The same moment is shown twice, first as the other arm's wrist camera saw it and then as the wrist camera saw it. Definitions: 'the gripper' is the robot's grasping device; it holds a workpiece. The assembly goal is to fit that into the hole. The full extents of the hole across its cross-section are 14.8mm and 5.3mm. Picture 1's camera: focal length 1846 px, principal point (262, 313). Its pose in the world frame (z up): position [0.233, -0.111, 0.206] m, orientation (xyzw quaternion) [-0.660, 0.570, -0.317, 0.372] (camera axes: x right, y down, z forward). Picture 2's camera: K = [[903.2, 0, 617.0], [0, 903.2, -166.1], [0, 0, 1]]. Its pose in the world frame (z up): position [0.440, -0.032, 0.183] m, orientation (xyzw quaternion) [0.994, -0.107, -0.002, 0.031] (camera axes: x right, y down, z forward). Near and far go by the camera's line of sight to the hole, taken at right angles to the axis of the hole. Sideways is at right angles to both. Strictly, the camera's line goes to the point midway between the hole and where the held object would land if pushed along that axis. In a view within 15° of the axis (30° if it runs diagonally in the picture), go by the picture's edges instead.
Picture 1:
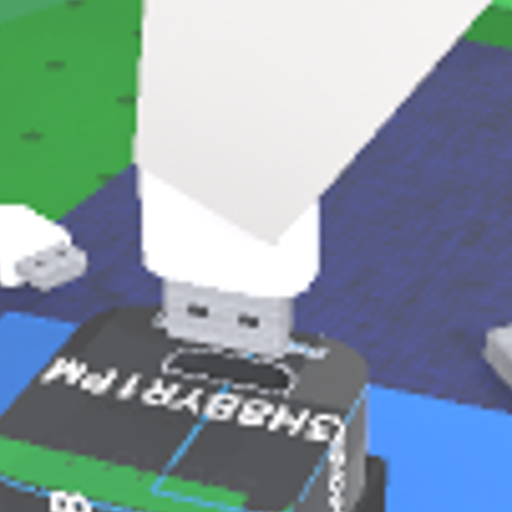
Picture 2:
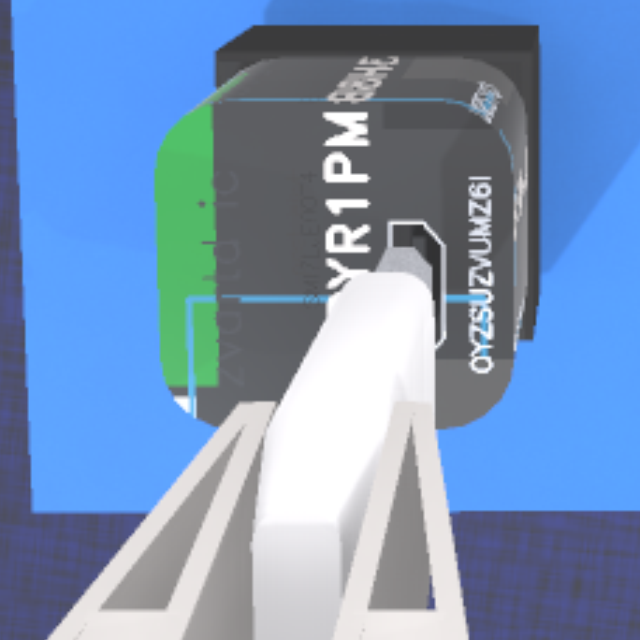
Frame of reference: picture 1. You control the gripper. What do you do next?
It's lined up and straight, so push it straight in.
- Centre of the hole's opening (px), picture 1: (231, 369)
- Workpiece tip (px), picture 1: (231, 338)
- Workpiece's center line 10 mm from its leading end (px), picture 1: (229, 261)
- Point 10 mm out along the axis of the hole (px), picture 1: (230, 293)
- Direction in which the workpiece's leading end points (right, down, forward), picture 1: [0.01, 0.85, 0.52]
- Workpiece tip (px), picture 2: (410, 312)
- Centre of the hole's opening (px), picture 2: (417, 291)
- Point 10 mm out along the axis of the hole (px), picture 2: (394, 350)
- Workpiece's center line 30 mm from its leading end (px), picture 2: (311, 569)
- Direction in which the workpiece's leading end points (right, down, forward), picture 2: [0.00, -0.06, 1.00]
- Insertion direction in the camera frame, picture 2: [0.00, -0.06, 1.00]
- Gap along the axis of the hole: 4.0 mm
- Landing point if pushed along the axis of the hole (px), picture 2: (419, 290)
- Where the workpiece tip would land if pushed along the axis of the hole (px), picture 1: (231, 368)
